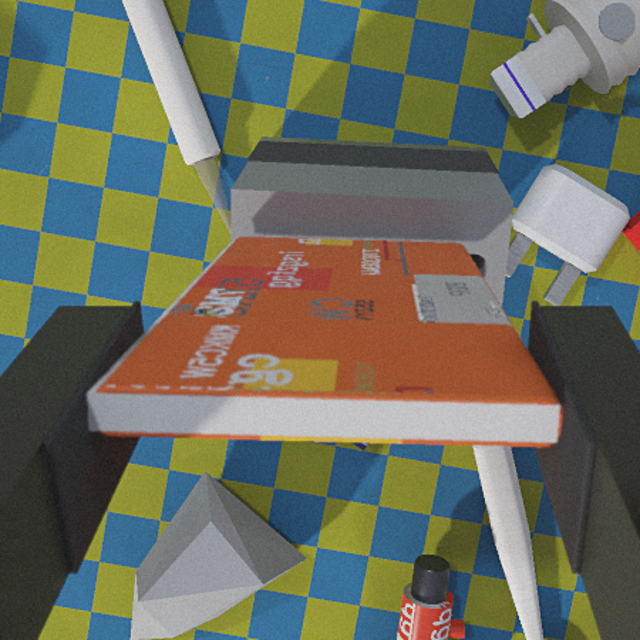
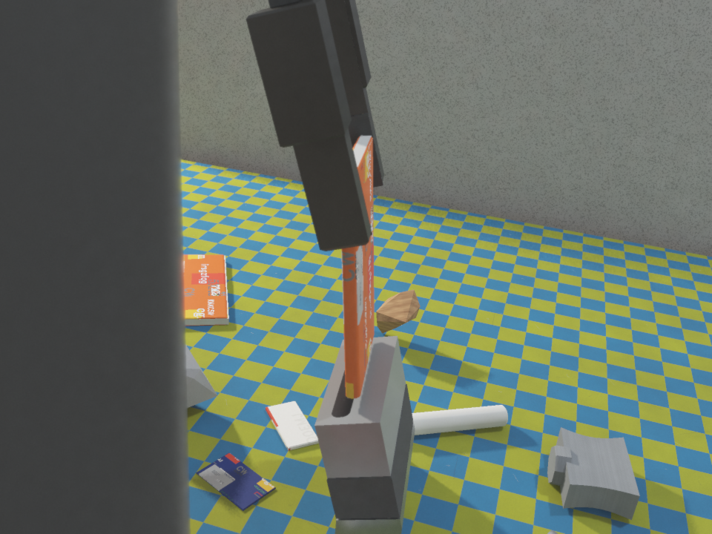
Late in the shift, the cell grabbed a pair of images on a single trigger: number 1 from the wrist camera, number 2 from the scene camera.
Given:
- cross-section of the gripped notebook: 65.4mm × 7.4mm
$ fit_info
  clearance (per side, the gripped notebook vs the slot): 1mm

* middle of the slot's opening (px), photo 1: (370, 264)
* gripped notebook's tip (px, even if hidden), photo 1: (350, 252)
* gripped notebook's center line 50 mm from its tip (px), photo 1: (343, 298)
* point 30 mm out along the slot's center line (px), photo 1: (370, 308)
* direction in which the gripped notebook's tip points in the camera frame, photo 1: [-0.01, -0.18, 0.98]
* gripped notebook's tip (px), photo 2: (361, 362)
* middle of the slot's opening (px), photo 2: (350, 377)
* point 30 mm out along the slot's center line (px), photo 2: (340, 328)
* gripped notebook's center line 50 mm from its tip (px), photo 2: (359, 277)
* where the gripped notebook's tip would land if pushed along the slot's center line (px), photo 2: (362, 370)
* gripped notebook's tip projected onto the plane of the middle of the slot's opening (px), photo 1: (350, 245)

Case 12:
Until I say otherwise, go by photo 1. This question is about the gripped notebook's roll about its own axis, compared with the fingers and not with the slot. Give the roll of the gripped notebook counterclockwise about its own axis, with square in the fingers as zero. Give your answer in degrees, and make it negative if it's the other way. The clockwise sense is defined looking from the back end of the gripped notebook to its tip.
-2

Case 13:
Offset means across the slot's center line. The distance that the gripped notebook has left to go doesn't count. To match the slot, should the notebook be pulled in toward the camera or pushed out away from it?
Pushed out

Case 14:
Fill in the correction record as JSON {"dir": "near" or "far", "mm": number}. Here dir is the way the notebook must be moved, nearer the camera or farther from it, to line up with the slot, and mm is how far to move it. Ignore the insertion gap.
{"dir": "far", "mm": 5.5}

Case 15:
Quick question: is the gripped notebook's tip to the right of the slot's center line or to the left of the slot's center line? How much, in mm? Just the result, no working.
left, 6.1 mm

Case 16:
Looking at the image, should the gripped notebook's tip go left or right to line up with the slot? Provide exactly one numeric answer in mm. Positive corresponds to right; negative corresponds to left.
+6.1

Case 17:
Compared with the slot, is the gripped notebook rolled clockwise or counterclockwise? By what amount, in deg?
counterclockwise, 1 deg

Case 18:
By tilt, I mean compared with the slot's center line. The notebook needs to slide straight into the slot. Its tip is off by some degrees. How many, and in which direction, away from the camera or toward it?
9 degrees, away from the camera.

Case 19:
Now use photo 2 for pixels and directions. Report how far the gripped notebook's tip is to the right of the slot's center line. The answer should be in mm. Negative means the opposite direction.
+6.9

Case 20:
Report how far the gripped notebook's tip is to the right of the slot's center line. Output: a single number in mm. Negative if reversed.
+6.9

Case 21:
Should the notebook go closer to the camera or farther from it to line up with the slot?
Closer

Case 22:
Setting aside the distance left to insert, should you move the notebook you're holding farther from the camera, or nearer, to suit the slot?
Nearer
